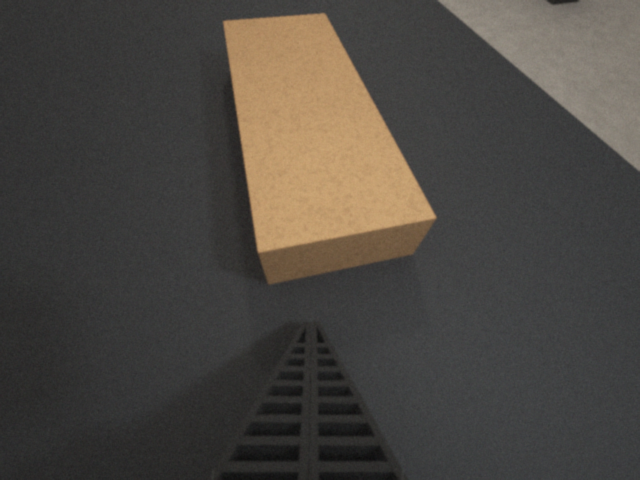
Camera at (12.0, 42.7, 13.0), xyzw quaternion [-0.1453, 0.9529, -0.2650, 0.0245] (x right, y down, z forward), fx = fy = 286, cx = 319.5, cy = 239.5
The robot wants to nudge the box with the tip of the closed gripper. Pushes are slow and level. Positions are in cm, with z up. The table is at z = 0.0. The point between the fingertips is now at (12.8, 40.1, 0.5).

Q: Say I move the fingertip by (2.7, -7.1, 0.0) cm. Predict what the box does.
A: It slides along with almost no turn.

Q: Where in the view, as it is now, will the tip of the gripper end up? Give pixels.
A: (303, 194)

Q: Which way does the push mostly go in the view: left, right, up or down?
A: up

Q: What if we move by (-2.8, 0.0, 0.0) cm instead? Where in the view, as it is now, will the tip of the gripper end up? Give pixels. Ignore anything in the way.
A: (376, 355)
